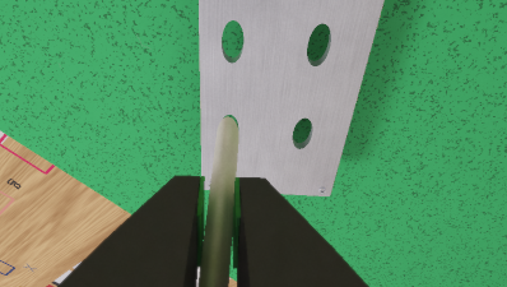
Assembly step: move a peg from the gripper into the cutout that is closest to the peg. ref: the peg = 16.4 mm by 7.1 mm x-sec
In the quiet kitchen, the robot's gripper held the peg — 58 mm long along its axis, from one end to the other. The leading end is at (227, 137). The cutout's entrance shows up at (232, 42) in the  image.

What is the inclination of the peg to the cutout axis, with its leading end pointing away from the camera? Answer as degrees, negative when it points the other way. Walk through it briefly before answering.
If it were straight, the peg would be seen about 37° from end-on
It's seen about 41° from end-on
Its back end leans 41 - 37 = 4° further from the camera, so its leading end points nearer to the camera
Answer: -4

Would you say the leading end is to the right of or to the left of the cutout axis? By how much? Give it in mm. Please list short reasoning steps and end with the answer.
Leading end at (227, 137), cutout at (232, 42)
Gap along the axis ≈ 65.0 mm
Pushed straight in, it lands at (234, 44)
Its miss has a component of 2.3 px to the right
Scale that way ≈ 2.37 px/mm
Offset = 2.3 / 2.37 = 1.0 mm
Answer: 1.0 mm right

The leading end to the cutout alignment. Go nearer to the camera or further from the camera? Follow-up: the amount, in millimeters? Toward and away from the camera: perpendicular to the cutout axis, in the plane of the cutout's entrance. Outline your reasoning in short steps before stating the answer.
Leading end at (227, 137), cutout at (232, 42)
Gap along the axis ≈ 65.0 mm
Pushed straight in, it lands at (234, 44)
Its miss has a component of 1.6 px further from the camera
Scale that way ≈ 2.27 px/mm
Offset = 1.6 / 2.27 = 0.7 mm
Answer: 0.7 mm nearer
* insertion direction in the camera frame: [0.07, -0.69, 0.72]
